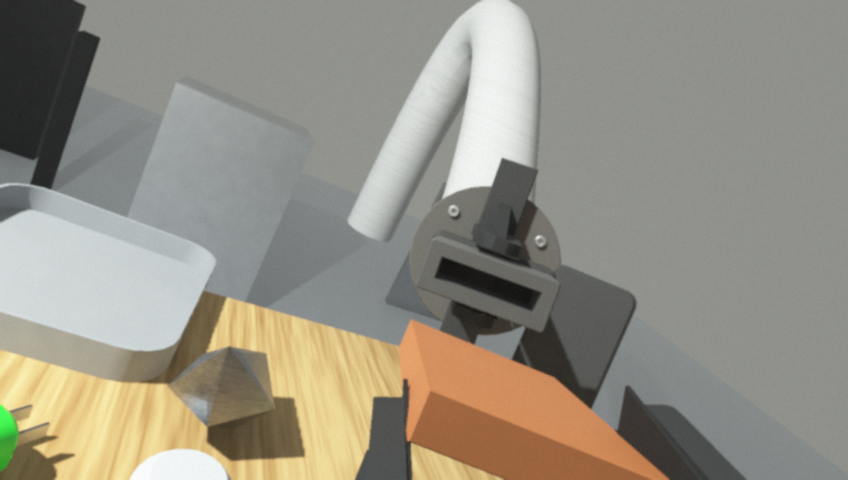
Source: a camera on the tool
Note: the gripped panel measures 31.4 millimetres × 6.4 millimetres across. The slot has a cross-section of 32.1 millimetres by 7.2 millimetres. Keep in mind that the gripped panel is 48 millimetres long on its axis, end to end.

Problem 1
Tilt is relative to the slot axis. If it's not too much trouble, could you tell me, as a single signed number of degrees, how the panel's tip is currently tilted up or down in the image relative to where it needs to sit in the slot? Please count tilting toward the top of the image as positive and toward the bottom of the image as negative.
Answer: -1.9°
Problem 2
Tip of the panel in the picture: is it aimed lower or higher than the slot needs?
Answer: lower
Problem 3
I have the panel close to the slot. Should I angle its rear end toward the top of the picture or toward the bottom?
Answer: Bottom
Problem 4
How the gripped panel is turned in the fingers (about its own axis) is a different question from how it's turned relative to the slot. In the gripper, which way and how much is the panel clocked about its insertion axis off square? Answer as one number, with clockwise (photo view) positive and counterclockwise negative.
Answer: 20.0°
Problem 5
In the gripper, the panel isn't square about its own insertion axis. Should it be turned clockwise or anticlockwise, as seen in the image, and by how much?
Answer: anticlockwise, 20.0°
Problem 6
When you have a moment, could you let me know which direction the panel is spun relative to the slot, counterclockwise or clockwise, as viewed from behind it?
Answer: Clockwise
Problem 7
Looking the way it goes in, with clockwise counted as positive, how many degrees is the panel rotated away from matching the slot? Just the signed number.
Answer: +3.1
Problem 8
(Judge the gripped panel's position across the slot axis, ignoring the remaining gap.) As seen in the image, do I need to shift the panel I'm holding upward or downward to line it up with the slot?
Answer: upward
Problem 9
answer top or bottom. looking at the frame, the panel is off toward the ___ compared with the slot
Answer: bottom
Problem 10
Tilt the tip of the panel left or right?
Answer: Right
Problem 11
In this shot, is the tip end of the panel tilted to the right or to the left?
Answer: It's tilted to the left.
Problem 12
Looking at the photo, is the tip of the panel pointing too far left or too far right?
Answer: It's pointing too far left.
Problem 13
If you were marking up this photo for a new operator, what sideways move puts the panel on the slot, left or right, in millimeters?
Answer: Right, 3.1 mm
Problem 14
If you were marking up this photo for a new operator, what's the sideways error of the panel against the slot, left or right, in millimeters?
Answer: Left, 3.1 mm
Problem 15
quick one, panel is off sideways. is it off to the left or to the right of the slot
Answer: to the left
